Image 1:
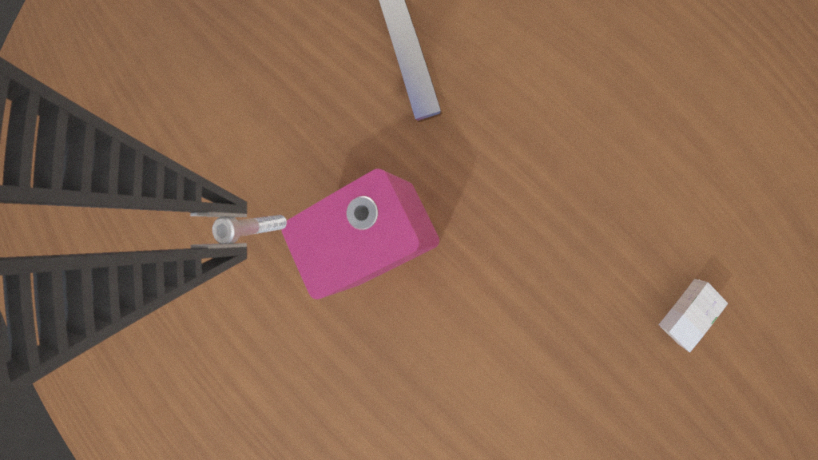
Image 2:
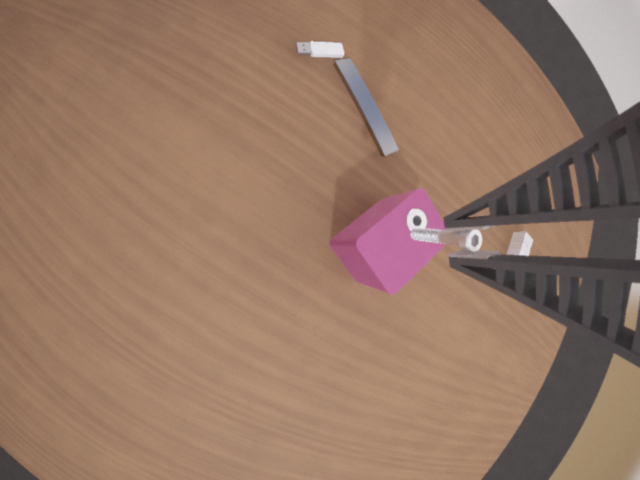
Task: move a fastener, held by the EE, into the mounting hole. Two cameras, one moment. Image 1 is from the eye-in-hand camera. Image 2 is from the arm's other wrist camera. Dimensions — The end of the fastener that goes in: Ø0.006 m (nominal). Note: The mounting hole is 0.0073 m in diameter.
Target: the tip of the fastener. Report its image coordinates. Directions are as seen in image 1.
(280, 222)
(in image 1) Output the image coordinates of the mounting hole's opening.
(361, 212)
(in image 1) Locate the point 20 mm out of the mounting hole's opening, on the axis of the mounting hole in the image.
(344, 211)
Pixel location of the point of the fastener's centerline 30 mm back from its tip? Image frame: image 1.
(238, 228)
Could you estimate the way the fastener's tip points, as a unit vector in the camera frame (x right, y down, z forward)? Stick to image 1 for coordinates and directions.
[0.24, -0.09, 0.97]
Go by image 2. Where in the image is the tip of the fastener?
(415, 233)
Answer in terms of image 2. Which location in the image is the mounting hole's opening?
(417, 220)
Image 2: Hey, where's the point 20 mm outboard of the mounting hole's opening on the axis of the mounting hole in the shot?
(437, 218)
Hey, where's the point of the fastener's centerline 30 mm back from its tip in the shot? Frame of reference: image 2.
(458, 238)
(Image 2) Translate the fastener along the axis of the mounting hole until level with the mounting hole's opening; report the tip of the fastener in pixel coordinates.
(385, 234)
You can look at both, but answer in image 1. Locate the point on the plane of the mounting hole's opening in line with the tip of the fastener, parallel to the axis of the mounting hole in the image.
(314, 223)
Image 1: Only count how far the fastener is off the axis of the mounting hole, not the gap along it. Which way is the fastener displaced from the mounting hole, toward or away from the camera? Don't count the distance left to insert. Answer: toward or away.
away
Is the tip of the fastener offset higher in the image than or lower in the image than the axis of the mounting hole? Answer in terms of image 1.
Lower
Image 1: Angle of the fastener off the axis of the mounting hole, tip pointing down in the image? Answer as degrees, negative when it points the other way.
-5
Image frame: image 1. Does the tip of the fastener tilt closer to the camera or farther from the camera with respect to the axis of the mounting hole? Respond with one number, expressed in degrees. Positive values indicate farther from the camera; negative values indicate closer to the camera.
1
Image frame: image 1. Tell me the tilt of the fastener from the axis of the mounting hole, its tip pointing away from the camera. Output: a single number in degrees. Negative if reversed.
1
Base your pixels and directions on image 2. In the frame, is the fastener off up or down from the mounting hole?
down
